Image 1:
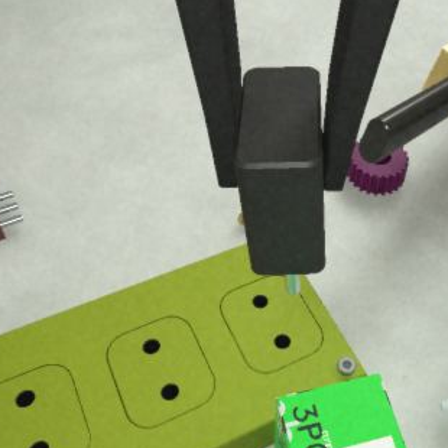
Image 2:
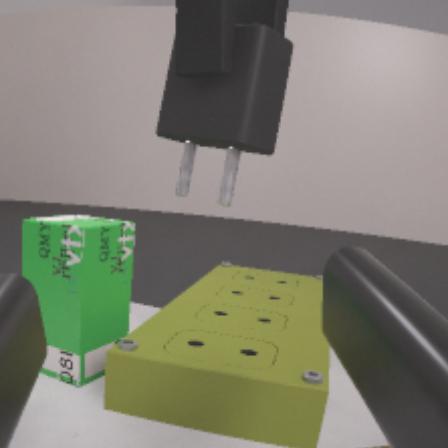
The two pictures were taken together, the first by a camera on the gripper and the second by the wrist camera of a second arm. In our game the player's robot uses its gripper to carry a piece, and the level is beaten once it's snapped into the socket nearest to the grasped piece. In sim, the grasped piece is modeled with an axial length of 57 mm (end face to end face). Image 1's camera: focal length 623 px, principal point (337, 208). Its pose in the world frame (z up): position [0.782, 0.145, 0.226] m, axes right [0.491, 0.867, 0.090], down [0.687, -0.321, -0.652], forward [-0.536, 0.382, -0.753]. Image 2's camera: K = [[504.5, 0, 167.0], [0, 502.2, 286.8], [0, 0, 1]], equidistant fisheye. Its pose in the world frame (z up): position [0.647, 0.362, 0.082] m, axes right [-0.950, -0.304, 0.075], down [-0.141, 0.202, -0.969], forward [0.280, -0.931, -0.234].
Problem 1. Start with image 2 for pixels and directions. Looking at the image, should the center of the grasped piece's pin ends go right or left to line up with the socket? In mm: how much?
11.7 mm right

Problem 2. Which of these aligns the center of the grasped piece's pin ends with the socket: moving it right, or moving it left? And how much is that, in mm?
11.7 mm right

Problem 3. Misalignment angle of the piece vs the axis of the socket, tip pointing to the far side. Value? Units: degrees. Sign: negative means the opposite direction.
-2

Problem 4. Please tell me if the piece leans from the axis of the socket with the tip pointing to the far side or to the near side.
Near side

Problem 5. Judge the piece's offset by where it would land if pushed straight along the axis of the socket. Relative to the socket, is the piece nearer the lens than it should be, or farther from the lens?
Farther

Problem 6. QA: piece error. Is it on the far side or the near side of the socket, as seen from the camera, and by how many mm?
Far side, 1.2 mm

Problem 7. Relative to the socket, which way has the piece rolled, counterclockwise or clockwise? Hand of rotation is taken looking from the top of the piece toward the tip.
Clockwise

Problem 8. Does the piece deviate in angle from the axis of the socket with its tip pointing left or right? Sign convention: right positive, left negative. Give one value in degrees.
-6

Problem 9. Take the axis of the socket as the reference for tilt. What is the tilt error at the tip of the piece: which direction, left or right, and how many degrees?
Left, 6°
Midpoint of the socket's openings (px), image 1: (271, 321)
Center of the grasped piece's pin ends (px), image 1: (293, 264)
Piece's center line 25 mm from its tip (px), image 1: (288, 206)
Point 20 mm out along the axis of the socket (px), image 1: (271, 291)
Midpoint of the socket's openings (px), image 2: (222, 347)
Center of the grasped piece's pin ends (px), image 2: (201, 200)
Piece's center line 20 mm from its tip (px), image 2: (213, 141)
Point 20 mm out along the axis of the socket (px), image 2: (228, 292)
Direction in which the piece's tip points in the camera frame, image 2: [-0.18, 0.96, 0.21]
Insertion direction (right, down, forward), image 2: [-0.07, 0.97, 0.23]
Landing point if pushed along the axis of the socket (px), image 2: (188, 343)
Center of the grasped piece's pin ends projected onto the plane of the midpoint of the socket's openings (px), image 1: (288, 345)
